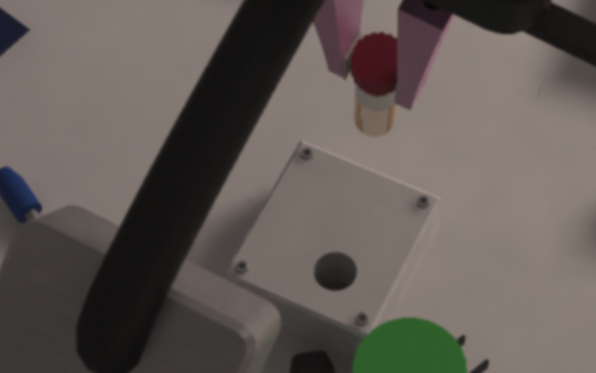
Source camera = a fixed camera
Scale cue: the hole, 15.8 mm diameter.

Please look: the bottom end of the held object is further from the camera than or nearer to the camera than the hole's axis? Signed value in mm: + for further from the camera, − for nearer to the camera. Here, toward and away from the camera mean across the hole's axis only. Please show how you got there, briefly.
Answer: Tip at (374, 118), hole at (335, 271)
Gap along the axis ≈ 58.5 mm
Pushed straight in, it lands at (371, 202)
Its miss has a component of 69.3 px further from the camera
Scale that way ≈ 2.41 px/mm
Offset = 69.3 / 2.41 = 28.8 mm
Answer: +28.8
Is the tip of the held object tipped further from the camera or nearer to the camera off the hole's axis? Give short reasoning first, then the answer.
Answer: If it were straight, the held object would be seen about 32° from end-on
It's seen about 18° from end-on
Its top leans 32 - 18 = 14° nearer to the camera, so its tip points further from the camera
Answer: Further
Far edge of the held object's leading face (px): (374, 100)
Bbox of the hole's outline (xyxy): [313, 252, 357, 291]
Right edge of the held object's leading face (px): (392, 118)
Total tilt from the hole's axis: 14 degrees
